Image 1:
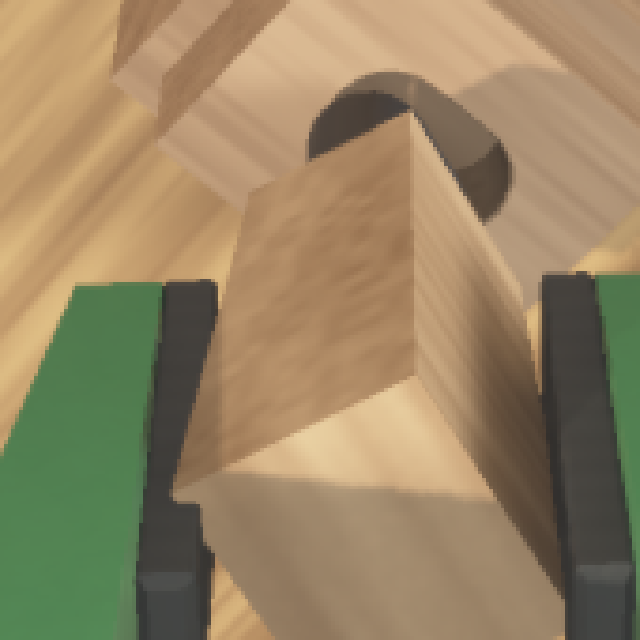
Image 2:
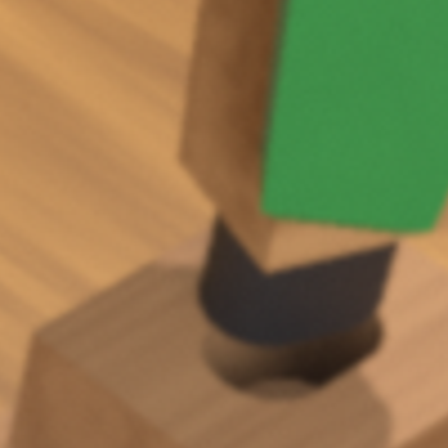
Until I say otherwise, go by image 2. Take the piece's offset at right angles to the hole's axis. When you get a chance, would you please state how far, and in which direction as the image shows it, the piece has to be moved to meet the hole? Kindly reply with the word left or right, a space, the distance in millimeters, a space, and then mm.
right 0.7 mm
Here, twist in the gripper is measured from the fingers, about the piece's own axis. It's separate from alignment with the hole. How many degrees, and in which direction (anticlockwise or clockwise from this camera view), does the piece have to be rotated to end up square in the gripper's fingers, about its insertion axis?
29°, clockwise
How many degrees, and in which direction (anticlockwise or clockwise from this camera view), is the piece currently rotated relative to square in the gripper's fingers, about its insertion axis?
29°, anticlockwise
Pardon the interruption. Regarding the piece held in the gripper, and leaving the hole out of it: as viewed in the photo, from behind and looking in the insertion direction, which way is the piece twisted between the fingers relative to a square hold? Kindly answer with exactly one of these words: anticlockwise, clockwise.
anticlockwise
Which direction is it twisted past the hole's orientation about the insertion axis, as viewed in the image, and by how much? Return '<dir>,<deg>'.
clockwise,19
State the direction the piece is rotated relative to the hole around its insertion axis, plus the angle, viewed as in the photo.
clockwise, 19°
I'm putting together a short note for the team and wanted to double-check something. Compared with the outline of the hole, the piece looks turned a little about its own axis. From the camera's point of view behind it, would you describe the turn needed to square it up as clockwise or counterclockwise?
Counterclockwise
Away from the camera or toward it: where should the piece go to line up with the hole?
Toward it
